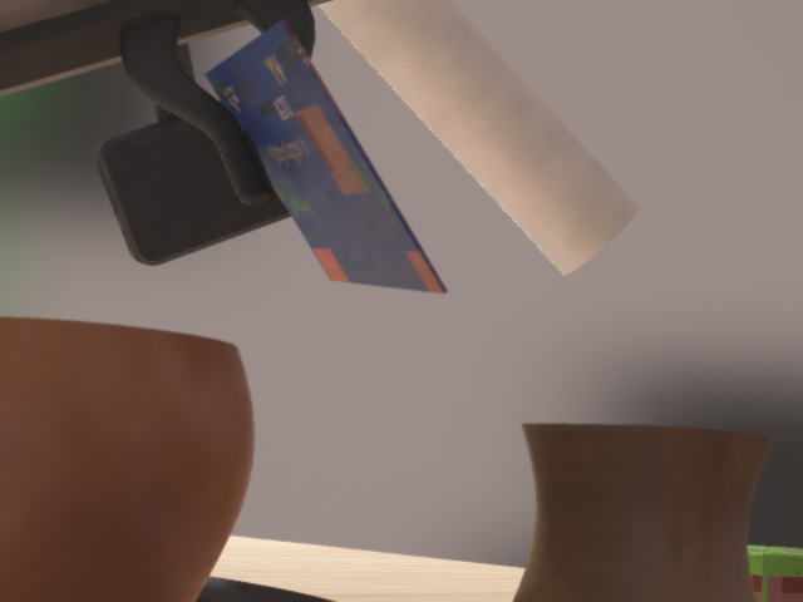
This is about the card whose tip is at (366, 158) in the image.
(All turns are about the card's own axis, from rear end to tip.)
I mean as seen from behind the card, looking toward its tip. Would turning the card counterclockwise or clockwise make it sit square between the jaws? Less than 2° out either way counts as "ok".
counterclockwise
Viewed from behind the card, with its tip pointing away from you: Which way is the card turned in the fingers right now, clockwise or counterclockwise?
clockwise
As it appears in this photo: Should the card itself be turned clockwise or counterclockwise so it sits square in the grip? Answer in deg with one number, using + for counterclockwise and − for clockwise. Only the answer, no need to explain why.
-14
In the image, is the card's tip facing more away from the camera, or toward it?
toward
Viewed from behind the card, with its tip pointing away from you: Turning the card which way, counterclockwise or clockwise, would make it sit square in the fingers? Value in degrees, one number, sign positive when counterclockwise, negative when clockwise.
14
